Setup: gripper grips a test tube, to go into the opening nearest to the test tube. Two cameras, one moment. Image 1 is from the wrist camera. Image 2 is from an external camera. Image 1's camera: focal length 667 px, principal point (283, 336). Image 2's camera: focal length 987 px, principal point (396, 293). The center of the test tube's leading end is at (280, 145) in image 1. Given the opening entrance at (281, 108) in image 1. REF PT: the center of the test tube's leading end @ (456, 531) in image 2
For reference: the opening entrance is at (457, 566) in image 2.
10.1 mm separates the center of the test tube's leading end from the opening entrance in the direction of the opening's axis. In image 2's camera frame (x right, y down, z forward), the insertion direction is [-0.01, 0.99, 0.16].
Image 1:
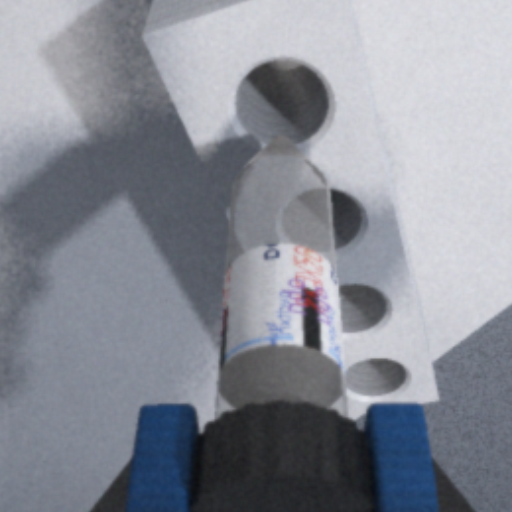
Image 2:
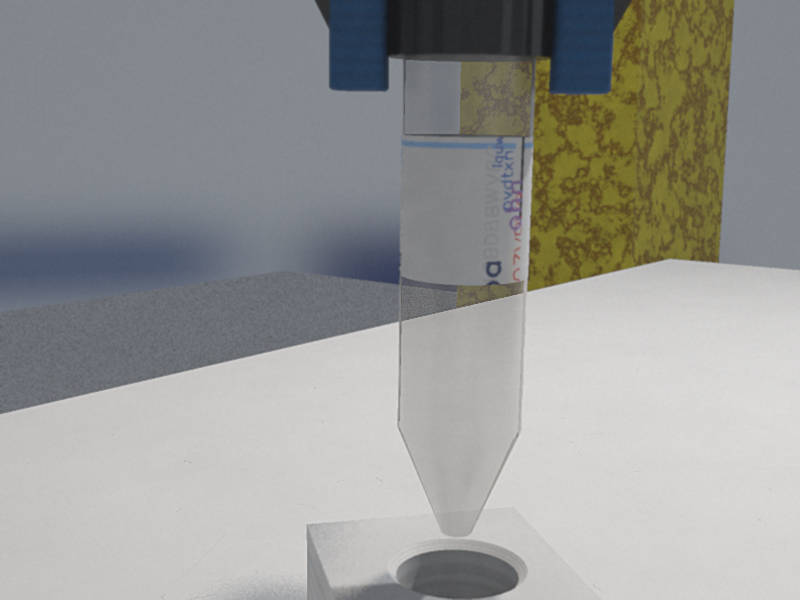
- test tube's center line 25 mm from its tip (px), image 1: (280, 203)
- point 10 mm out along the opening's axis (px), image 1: (281, 128)
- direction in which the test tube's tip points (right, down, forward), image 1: [-0.01, -0.76, 0.65]
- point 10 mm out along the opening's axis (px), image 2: (458, 522)
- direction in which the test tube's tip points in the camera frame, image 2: [-0.01, 0.98, 0.18]
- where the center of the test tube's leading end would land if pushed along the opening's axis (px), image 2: (455, 577)
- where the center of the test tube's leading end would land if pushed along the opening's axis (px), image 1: (280, 125)
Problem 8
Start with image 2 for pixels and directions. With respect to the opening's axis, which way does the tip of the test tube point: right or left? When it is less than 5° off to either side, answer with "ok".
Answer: ok
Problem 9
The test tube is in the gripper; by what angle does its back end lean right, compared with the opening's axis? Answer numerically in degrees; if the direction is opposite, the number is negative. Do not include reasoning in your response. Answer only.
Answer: 0.5
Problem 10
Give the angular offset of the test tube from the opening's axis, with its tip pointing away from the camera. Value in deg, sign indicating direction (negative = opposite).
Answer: 1.3
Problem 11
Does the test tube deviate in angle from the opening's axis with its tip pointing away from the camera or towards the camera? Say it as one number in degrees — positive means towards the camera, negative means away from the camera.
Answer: -1.3
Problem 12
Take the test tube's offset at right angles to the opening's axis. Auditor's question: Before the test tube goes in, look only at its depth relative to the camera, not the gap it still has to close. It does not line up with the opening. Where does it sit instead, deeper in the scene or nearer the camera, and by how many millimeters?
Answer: Nearer the camera, 5 mm
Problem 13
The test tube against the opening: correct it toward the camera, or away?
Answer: away
